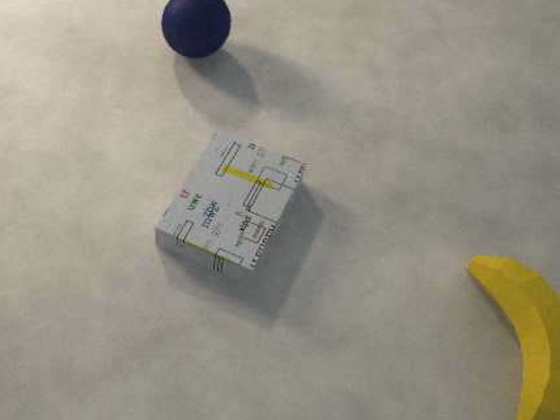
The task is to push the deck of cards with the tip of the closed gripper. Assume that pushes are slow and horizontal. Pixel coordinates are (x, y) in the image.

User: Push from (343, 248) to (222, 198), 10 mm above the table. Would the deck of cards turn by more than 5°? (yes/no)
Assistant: no
